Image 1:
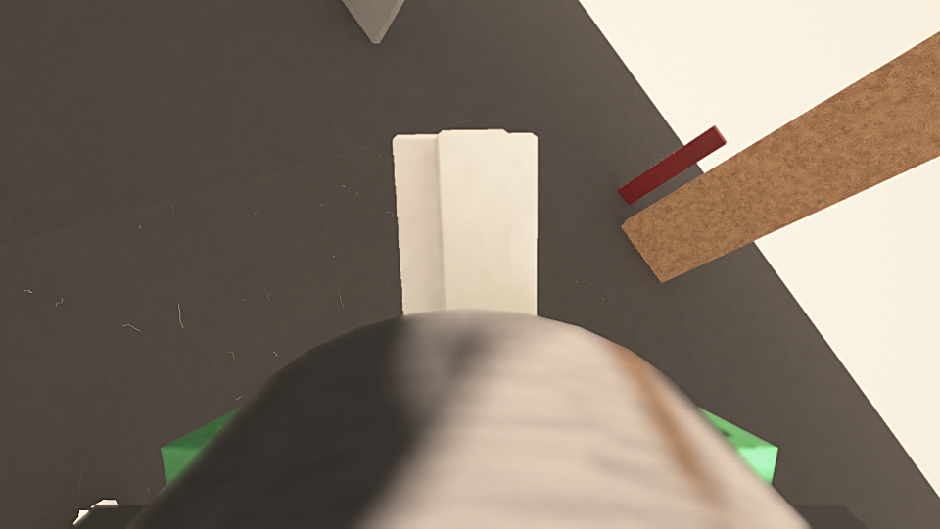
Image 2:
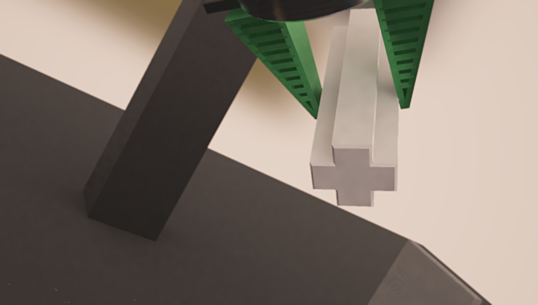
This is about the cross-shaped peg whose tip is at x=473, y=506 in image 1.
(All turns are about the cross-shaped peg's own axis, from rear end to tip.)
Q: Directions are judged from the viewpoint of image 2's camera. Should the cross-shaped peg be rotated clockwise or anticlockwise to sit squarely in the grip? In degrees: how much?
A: 10° anticlockwise
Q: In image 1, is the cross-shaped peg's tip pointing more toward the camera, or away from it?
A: Away
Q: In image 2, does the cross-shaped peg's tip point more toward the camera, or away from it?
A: Toward
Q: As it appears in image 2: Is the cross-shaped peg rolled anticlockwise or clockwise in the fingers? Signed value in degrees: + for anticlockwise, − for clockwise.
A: -10
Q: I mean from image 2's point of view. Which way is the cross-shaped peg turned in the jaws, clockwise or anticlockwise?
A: Clockwise
